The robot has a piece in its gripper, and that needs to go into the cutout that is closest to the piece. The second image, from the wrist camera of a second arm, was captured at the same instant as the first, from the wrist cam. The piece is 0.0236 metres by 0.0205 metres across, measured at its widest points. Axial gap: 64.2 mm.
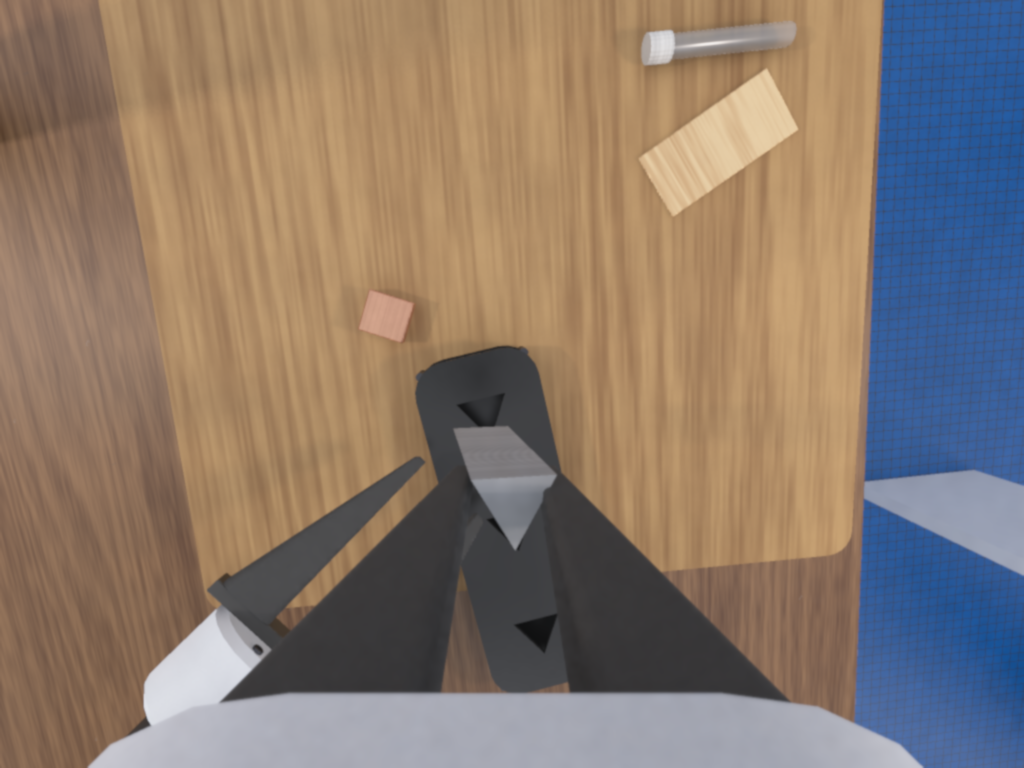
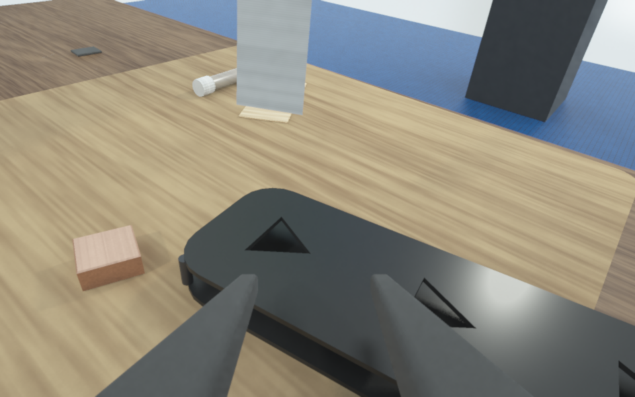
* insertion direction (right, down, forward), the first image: [-0.06, -0.15, 0.99]
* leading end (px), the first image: (481, 442)
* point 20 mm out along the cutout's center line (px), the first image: (484, 420)
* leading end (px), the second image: (275, 104)
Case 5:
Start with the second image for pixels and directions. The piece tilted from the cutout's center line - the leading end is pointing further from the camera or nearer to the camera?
nearer
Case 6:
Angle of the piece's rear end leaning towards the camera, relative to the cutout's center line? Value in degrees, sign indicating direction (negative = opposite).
-7
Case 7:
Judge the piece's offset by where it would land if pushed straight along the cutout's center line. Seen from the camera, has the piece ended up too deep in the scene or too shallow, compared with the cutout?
Too shallow
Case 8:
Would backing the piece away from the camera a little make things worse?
No
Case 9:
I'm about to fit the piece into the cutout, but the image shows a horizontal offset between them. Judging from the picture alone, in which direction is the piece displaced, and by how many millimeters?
Left, 3 mm.
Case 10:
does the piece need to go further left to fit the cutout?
no
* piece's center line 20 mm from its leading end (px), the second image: (278, 46)
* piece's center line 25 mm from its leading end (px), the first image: (489, 457)
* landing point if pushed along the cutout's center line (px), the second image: (273, 240)
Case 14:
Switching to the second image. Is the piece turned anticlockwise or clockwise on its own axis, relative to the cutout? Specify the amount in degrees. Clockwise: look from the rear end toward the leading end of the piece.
clockwise, 13 degrees
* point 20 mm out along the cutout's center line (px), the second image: (279, 203)
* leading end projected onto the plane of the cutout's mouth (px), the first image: (479, 411)
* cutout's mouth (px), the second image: (279, 239)
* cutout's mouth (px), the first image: (484, 412)
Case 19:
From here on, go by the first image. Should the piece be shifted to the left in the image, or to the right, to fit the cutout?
It should be shifted to the right.
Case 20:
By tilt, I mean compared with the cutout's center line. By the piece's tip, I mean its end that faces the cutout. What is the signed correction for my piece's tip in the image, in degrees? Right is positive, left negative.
6°
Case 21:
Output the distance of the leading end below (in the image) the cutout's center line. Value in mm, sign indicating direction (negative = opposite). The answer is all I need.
-1
